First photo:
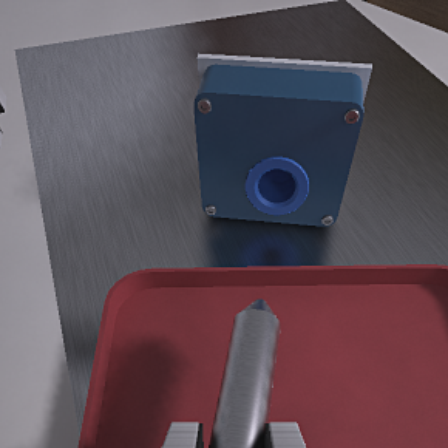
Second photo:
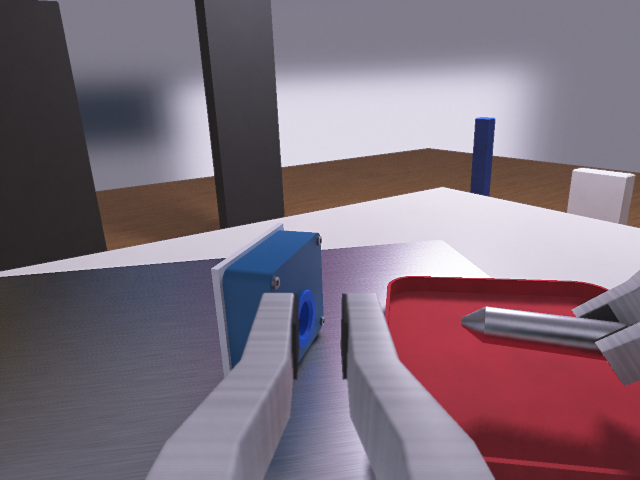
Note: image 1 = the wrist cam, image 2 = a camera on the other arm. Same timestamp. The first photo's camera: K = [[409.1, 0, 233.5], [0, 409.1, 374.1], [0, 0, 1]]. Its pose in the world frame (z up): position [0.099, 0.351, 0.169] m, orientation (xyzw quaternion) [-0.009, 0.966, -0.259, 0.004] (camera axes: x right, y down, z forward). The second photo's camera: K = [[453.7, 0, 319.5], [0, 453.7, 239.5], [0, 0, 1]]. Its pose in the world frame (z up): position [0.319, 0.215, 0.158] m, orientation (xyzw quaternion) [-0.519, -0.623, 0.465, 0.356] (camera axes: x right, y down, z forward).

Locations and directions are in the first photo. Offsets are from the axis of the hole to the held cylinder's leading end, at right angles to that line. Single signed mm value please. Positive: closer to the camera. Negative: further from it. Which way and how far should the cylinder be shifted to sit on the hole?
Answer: -10.7

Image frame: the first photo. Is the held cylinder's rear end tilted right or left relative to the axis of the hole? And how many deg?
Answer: 1° left

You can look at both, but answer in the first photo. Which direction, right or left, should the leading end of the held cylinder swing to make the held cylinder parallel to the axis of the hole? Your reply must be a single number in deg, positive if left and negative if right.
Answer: 1

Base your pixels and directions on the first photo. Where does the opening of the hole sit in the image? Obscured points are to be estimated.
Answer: (276, 188)

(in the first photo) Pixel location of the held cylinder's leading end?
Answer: (260, 302)

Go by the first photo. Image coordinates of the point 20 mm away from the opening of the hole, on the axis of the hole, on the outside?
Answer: (273, 213)

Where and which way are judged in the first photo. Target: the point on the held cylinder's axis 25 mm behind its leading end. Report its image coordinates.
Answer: (252, 352)

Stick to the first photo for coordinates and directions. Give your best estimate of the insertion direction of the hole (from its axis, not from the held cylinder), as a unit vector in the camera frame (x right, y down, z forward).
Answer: [0.13, -0.86, 0.49]

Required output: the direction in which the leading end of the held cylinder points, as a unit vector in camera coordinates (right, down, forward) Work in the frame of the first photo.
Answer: [0.16, -0.86, 0.49]

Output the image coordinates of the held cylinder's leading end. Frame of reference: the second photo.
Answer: (461, 321)

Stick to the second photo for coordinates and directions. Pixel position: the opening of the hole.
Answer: (306, 319)

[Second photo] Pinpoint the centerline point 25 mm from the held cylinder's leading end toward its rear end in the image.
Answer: (511, 328)

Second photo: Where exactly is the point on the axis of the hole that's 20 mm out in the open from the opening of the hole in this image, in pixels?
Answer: (337, 323)

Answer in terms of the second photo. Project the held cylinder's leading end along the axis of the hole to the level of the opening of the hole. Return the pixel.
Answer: (305, 303)

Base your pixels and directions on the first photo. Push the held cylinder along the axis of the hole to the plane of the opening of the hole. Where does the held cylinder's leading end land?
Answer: (278, 170)
